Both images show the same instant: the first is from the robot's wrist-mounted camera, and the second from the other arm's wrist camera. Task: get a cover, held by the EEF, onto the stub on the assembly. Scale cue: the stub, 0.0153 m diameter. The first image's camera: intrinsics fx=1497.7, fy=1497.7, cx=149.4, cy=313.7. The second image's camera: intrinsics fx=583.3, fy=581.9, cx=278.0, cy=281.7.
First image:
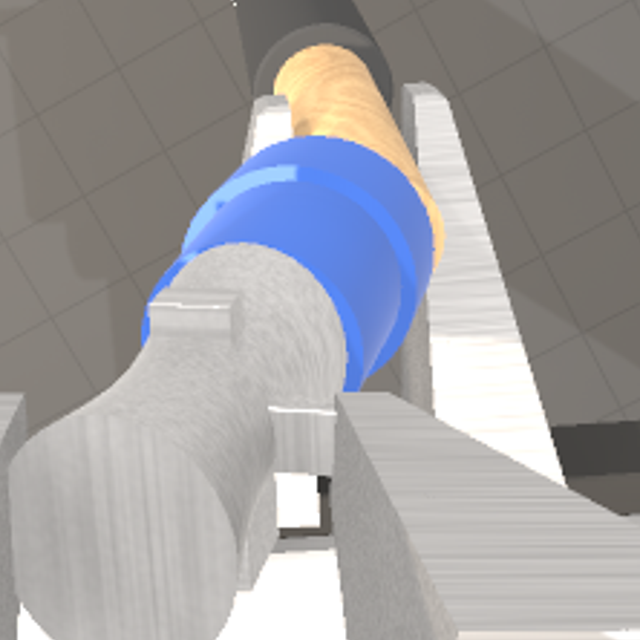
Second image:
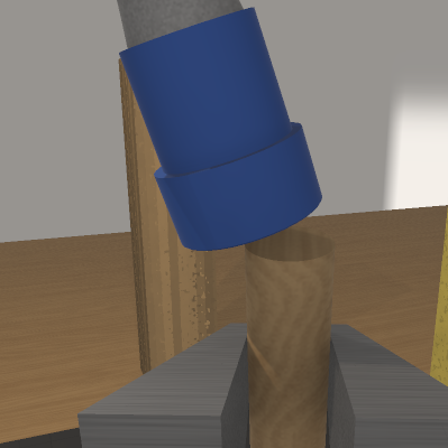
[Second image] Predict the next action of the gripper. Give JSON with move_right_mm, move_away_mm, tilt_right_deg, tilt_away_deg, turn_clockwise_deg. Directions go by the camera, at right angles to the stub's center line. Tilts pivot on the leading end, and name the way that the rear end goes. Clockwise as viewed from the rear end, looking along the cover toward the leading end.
{"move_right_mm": 6.4, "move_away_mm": -1.6, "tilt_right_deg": 17, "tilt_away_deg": -3, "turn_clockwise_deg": 0}
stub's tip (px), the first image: (376, 240)
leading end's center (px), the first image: (321, 244)
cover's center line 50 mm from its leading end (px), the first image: (187, 441)
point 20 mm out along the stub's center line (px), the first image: (401, 308)
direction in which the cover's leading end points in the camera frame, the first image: [0.32, -0.36, 0.88]
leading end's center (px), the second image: (251, 218)
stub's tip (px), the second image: (289, 242)
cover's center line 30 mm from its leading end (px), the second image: (187, 33)
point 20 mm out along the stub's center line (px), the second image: (291, 122)
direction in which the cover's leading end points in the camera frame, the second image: [0.30, 0.87, 0.39]
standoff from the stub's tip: 4 mm
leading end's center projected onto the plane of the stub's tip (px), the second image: (251, 239)
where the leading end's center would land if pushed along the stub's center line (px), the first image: (318, 233)
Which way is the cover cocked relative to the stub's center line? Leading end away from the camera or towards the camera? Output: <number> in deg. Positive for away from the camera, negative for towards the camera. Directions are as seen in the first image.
6.5
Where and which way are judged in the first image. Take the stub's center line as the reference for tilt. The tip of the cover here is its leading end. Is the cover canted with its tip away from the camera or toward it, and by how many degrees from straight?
Tip away from the camera, 6.5°
